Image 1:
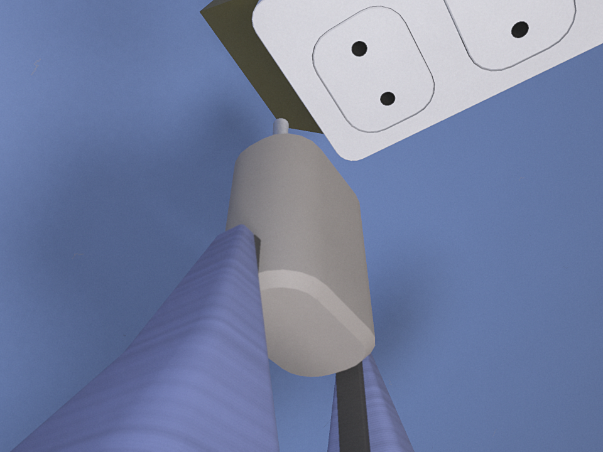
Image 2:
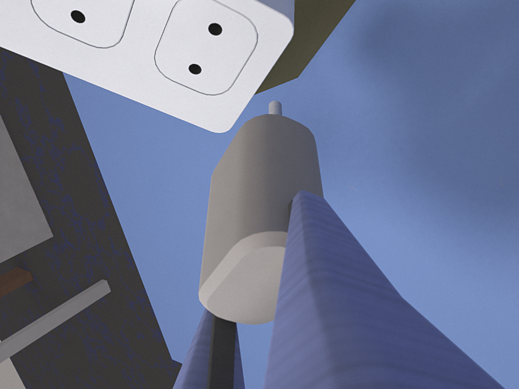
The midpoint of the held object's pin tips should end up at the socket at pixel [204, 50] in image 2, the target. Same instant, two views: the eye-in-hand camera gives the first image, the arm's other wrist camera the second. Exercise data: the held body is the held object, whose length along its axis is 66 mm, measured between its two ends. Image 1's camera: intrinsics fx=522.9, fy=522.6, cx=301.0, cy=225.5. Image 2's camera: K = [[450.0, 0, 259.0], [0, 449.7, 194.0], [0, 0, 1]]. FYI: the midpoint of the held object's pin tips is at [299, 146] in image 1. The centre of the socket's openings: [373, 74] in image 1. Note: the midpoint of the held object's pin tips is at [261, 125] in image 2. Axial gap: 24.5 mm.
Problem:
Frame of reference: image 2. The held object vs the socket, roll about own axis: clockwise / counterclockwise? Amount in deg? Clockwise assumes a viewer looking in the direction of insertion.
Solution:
0°
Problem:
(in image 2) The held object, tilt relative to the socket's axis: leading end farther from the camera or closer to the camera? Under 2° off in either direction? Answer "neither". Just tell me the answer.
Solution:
Farther
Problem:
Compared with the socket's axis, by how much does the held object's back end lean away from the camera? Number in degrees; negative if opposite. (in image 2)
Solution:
-8
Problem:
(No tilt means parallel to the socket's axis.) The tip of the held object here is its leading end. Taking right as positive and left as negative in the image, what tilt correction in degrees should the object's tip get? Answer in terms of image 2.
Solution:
2°
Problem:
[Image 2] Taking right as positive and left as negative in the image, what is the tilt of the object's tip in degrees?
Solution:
-2°
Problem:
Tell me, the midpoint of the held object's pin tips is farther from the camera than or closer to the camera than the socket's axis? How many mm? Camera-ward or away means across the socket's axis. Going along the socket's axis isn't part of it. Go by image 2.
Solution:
Farther, 9 mm
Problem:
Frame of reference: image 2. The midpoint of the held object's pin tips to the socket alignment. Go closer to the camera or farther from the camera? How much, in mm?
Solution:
Closer, 9 mm
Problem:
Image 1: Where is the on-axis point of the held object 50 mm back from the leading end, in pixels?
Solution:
[298, 278]
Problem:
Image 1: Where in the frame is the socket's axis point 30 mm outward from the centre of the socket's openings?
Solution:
[376, 119]
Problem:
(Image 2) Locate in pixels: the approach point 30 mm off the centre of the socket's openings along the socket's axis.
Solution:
[192, 106]
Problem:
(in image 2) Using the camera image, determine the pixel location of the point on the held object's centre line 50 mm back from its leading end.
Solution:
[262, 239]
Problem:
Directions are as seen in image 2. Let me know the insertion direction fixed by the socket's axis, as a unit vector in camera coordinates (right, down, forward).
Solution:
[0.06, -0.79, 0.61]
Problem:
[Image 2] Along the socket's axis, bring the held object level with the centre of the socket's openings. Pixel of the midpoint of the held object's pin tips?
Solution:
[264, 80]
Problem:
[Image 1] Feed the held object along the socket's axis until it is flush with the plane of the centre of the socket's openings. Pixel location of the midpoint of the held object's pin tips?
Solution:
[305, 109]
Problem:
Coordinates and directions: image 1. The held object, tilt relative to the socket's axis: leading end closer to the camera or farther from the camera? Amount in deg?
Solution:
Closer, 6°
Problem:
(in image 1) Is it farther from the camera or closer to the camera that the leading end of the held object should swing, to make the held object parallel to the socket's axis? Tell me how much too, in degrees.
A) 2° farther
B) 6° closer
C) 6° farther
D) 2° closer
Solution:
C
